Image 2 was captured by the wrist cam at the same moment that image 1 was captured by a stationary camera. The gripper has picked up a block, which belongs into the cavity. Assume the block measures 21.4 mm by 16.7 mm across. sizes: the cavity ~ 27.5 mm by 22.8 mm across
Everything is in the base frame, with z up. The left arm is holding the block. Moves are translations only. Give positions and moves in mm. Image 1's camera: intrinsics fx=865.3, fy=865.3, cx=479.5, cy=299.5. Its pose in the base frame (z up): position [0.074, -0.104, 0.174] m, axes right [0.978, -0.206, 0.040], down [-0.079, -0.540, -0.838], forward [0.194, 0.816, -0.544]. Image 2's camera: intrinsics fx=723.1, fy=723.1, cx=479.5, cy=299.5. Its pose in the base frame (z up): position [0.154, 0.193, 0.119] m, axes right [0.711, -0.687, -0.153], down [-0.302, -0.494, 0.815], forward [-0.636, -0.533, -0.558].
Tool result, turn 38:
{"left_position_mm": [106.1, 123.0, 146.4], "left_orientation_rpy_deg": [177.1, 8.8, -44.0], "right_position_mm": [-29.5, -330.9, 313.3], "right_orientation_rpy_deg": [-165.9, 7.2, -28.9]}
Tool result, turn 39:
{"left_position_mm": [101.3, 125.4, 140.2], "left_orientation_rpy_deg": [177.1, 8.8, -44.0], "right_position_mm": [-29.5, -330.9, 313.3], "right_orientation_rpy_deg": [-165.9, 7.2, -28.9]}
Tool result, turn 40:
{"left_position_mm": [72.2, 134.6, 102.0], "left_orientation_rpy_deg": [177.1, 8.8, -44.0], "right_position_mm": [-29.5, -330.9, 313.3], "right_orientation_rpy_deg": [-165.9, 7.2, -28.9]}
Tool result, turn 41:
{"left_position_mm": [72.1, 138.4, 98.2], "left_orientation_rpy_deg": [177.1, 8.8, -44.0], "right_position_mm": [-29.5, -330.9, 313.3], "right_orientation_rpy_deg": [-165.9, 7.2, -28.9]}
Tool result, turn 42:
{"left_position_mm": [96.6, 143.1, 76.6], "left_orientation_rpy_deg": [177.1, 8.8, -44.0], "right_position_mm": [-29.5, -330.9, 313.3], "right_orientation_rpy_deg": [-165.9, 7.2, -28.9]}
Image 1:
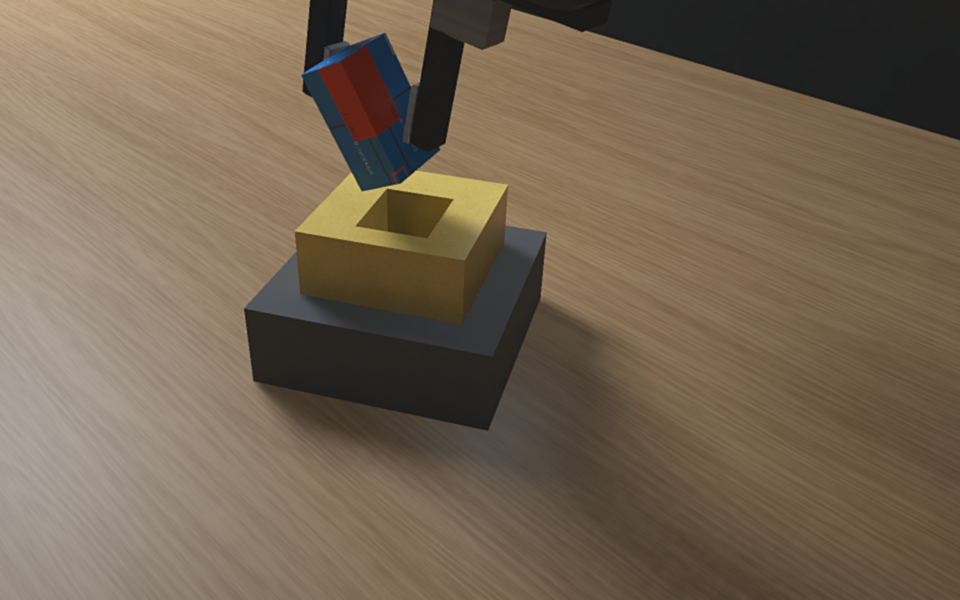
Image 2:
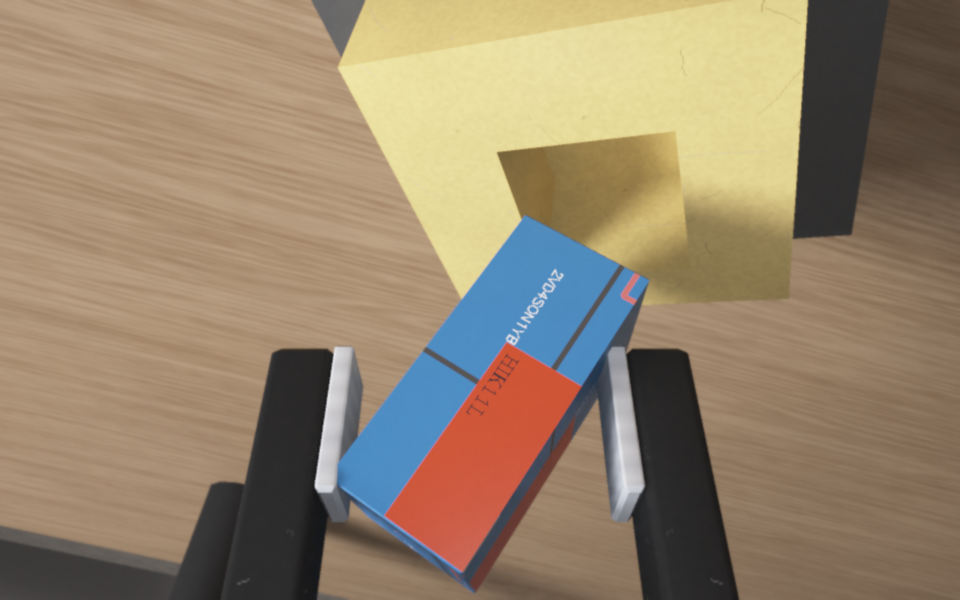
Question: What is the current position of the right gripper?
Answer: [-29.5, -330.9, 313.3]
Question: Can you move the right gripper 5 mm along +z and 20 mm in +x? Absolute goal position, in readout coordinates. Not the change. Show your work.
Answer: Now at [-29.5, -330.9, 313.3]
Move by [20.0, 0.0, 5.0]
x: -29.5 + 20.0 = -9.5
y: -330.9 + 0.0 = -330.9
z: 313.3 + 5.0 = 318.3
Answer: [-9.5, -330.9, 318.3]
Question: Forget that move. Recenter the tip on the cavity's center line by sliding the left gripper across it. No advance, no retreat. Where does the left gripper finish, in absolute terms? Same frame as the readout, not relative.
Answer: [97.7, 141.7, 76.6]
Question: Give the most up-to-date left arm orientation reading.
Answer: [177.1, 8.8, -44.0]
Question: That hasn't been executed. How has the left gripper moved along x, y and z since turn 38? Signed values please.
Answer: [-9.5, 20.1, -69.8]
